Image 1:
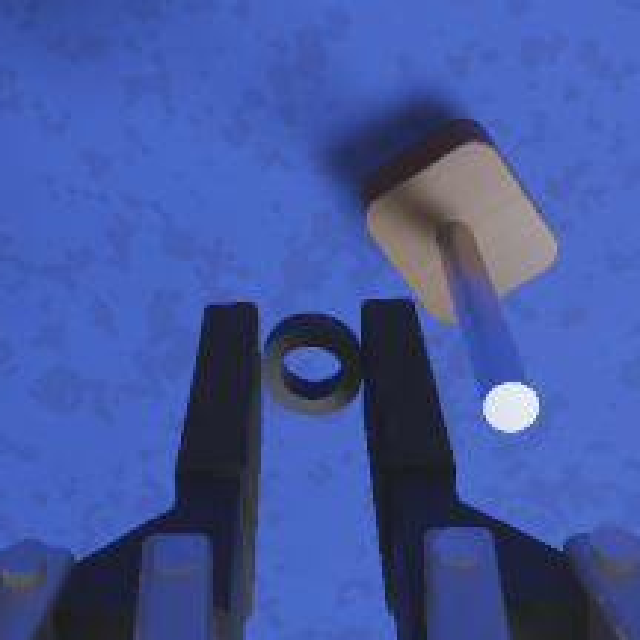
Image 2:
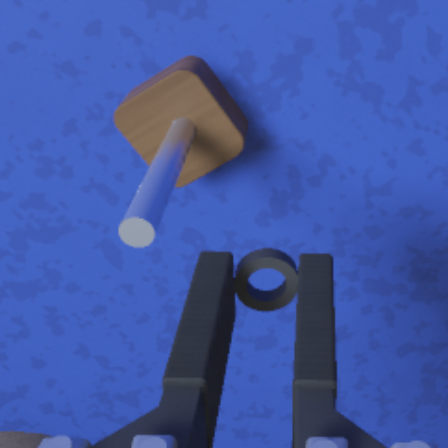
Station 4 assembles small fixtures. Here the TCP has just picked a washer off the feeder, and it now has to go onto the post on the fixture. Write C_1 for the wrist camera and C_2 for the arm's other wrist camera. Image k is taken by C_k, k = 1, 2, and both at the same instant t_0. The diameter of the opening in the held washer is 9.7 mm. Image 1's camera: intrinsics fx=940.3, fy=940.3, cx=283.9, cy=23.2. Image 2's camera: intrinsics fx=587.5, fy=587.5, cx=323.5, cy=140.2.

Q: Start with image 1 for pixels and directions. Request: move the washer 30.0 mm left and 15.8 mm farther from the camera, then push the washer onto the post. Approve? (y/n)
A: No. That move goes the wrong way. Tilt the washer's back end 4° right and 3° closer to the camera, pivoting on its leading end. Move the washer 30.0 mm right and 15.8 mm farther from the camera. Then push it straight on.
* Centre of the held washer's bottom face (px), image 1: [312, 354]
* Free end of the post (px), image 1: [511, 407]
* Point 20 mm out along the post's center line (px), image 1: [540, 493]
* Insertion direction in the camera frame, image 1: [0.03, -0.22, 0.98]
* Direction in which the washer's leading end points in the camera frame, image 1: [0.09, -0.28, 0.95]
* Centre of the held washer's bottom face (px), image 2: [266, 274]
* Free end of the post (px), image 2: [136, 232]
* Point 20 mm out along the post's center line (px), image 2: [112, 285]
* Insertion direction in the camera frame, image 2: [-0.03, -0.43, 0.90]
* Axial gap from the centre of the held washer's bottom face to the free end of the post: 1.7 mm
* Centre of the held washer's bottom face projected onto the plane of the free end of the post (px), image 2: [267, 270]
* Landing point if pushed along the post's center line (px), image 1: [312, 348]
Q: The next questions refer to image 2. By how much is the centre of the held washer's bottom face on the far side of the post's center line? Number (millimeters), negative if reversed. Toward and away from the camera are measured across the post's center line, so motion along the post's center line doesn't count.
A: +2.4
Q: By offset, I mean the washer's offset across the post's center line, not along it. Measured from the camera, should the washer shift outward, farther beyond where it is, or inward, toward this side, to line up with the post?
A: Inward
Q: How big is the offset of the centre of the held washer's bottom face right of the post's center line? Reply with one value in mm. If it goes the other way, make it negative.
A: +33.8
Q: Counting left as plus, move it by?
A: 33.8 mm
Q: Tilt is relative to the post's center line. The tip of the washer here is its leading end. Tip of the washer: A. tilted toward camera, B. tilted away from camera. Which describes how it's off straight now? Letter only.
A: B
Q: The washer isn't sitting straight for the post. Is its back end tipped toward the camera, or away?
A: Toward
